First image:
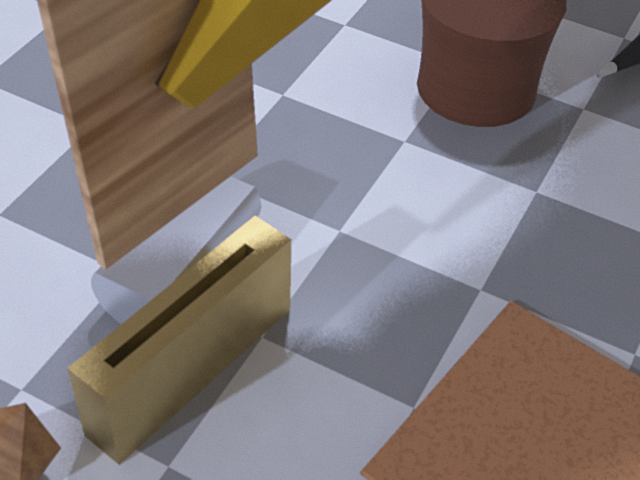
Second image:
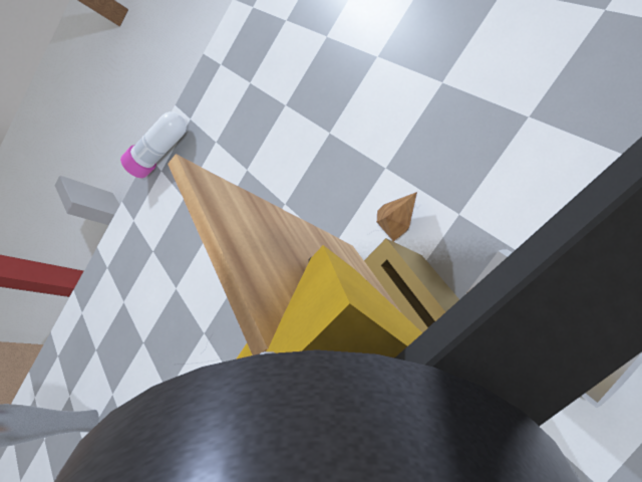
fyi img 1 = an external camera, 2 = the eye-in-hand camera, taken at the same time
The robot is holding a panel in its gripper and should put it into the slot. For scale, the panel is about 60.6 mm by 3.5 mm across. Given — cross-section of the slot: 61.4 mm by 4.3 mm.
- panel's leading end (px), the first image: (181, 207)
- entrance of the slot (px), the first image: (182, 302)
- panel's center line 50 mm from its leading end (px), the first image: (161, 63)
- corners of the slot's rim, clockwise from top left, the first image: (103, 360), (245, 243), (255, 249), (113, 368)
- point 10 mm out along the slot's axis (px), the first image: (180, 281)
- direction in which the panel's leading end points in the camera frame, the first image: [0.01, 0.70, 0.71]
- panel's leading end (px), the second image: (391, 306)
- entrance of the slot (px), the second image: (422, 312)
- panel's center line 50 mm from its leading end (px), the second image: (307, 275)
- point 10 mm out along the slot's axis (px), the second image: (411, 309)
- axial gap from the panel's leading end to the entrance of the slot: 36 mm
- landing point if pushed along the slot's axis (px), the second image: (435, 318)
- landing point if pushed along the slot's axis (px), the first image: (189, 287)
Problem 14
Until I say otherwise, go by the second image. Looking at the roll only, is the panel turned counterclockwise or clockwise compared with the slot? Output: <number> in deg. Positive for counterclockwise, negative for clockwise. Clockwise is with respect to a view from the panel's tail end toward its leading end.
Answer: 0
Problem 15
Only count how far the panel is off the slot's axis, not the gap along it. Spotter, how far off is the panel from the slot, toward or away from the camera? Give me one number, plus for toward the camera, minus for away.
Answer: +6 mm
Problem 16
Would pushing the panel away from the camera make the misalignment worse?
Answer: No
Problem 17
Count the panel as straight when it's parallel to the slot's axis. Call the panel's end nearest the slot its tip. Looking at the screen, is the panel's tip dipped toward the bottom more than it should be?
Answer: Yes
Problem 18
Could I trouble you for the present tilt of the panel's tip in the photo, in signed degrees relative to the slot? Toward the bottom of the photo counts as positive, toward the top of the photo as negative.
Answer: +3°
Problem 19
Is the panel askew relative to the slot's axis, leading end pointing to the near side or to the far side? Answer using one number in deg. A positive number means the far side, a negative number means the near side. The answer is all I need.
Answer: 2
